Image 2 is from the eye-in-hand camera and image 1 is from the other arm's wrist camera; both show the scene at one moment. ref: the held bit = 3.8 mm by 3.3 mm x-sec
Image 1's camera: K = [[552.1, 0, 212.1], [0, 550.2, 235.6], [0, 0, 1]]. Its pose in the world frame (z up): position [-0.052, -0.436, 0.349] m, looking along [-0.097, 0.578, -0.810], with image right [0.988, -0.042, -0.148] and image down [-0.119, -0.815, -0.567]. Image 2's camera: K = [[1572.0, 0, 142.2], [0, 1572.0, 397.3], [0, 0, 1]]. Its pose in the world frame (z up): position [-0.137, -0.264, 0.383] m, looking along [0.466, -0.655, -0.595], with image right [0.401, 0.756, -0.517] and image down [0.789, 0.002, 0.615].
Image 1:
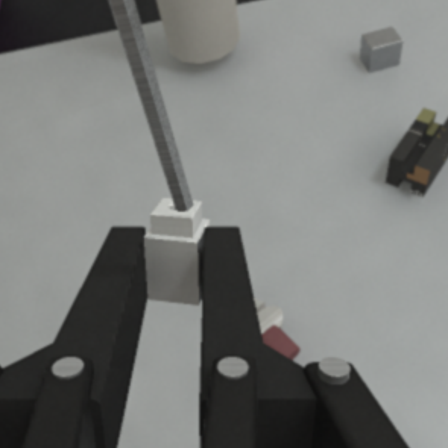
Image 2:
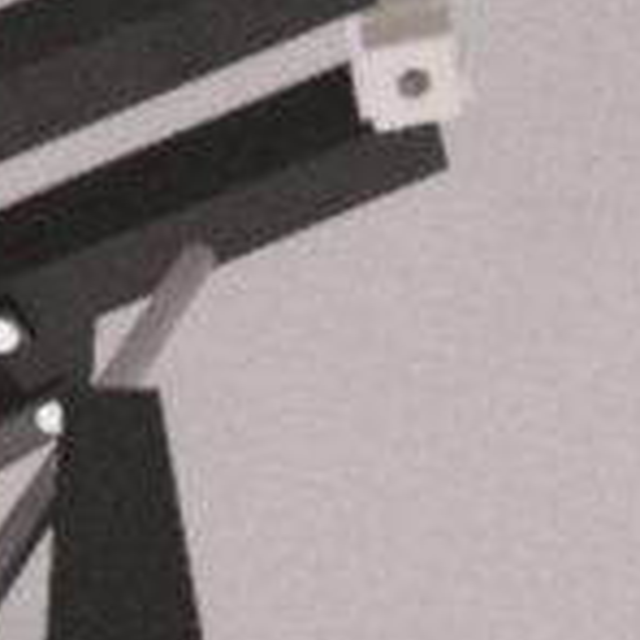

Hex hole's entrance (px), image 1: [176, 206]
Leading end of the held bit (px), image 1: [184, 206]
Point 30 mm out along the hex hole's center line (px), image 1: [171, 80]
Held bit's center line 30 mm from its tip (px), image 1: [138, 56]
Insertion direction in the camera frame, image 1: [0.01, 0.89, 0.46]
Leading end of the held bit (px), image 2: [199, 256]
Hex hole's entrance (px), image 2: [414, 84]
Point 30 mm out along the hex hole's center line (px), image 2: [440, 245]
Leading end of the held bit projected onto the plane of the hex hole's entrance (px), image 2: [201, 195]
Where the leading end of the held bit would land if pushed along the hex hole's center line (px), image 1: [186, 261]
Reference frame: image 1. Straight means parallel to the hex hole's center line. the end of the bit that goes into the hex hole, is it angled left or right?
right
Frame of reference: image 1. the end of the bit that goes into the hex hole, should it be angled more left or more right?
left
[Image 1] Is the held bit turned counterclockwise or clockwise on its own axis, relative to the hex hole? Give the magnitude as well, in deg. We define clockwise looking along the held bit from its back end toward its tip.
Can't tell exactly from this view: somewhere between 3.0° clockwise and 26.0° counterclockwise. I'd look again from closer, or from another side.
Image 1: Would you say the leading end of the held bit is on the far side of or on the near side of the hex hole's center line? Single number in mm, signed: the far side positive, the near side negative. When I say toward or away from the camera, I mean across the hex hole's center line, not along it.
-27.0
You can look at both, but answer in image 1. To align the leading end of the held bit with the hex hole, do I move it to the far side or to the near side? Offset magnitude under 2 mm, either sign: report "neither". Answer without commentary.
Far side
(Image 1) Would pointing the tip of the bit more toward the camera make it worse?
No
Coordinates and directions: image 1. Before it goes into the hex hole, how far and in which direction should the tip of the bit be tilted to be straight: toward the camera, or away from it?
13.2° toward the camera
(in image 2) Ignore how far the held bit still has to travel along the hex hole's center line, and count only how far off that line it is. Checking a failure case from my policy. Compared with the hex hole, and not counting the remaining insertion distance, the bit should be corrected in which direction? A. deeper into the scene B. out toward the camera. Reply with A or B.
B
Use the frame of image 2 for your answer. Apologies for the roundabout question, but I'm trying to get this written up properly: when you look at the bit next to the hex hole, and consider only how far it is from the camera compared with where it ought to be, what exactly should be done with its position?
Move it closer to the camera
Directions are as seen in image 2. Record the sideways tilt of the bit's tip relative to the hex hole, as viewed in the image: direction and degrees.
Right, 16.7°
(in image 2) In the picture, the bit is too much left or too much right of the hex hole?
Too much left
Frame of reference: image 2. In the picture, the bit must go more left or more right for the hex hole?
More right
